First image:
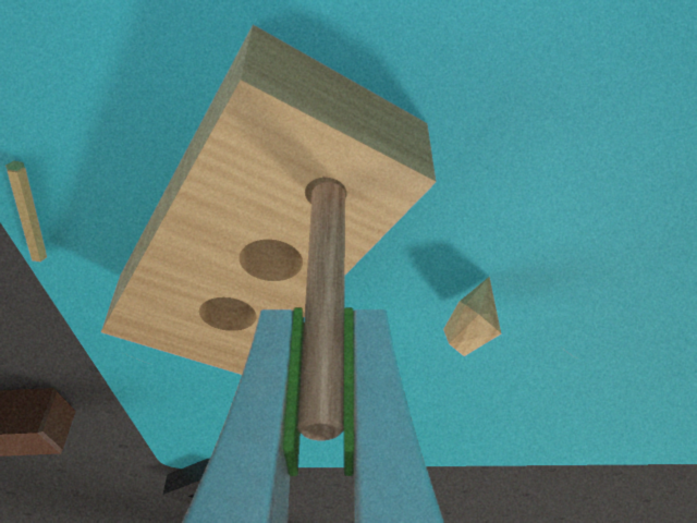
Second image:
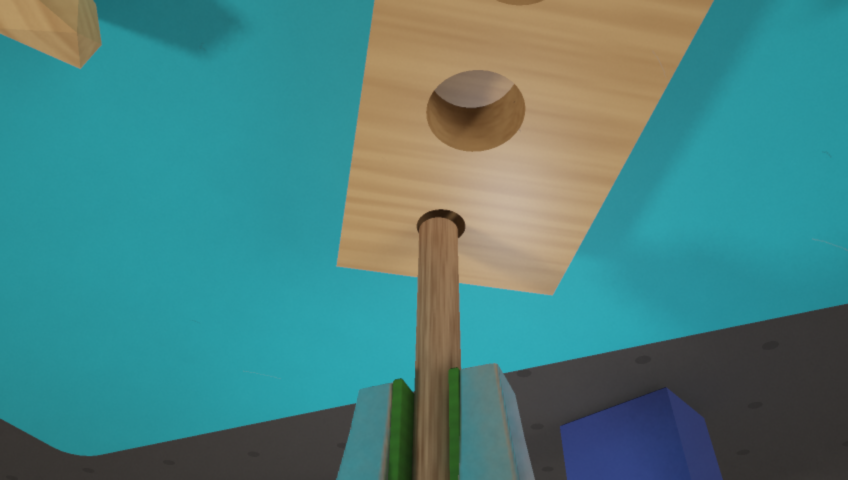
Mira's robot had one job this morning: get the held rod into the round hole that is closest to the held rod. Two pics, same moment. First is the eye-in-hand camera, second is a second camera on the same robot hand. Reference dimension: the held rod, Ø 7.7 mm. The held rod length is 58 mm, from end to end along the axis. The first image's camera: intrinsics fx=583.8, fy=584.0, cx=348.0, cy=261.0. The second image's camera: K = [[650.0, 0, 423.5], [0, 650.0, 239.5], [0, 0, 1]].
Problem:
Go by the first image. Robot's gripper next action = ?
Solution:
It's lined up and straight, so push it straight in.
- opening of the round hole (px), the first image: [325, 193]
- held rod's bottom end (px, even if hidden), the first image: [328, 193]
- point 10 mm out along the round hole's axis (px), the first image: [324, 224]
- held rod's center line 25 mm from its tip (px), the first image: [325, 276]
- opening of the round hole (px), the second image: [441, 226]
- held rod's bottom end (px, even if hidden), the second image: [438, 228]
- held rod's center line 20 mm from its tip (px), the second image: [438, 309]
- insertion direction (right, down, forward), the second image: [0.02, -0.73, 0.68]
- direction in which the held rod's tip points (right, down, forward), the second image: [0.02, -0.73, 0.68]
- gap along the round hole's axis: 0 mm
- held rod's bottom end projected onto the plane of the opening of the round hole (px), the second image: [438, 228]
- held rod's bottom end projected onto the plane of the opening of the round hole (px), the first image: [328, 192]
